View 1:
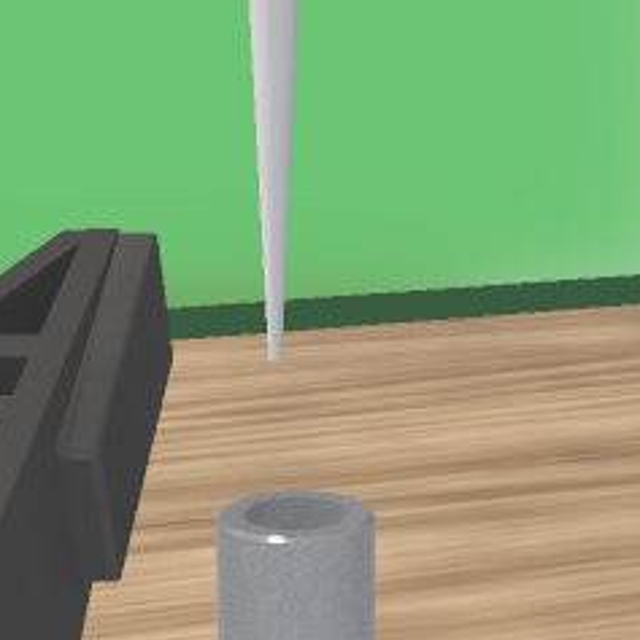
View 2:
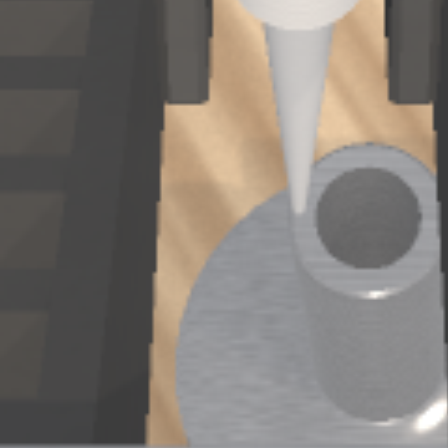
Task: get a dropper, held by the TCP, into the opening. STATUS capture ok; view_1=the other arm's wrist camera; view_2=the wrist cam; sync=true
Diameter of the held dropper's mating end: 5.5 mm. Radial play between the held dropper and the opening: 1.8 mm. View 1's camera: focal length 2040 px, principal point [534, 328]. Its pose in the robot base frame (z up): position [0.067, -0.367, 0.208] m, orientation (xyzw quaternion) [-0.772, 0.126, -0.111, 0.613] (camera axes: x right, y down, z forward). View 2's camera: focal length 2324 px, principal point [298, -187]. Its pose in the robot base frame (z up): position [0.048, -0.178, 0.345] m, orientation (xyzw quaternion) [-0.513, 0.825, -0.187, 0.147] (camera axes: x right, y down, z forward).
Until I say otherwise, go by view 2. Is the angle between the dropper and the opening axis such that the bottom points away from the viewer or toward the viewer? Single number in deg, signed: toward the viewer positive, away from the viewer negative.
1
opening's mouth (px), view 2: [368, 217]
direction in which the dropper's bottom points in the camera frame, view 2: [0.00, 0.48, 0.88]
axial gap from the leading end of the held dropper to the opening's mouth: 12.4 mm
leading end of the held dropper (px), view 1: [275, 359]
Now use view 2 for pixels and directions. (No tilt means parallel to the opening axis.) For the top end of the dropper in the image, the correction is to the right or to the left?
left
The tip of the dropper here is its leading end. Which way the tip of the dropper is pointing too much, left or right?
It points too much to the left.
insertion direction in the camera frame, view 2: [0.05, 0.46, 0.89]
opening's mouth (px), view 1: [295, 513]
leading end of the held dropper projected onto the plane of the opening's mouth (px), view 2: [305, 252]
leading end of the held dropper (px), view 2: [298, 207]
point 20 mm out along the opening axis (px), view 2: [362, 139]
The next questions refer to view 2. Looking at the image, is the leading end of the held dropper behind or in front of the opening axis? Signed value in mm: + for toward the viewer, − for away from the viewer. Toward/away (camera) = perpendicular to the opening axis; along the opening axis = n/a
2.4
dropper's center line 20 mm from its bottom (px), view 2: [298, 117]
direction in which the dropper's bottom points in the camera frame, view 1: [-0.03, 0.96, 0.27]
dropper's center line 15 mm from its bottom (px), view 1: [274, 194]
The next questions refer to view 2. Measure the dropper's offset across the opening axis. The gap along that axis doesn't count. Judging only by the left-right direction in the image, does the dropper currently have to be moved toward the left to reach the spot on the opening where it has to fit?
No
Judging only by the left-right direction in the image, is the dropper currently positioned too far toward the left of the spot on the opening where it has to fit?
Yes
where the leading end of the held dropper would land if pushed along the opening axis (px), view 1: [276, 493]
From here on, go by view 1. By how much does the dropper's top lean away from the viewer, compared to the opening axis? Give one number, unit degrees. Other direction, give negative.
-3
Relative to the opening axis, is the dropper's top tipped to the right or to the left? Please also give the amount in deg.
0°
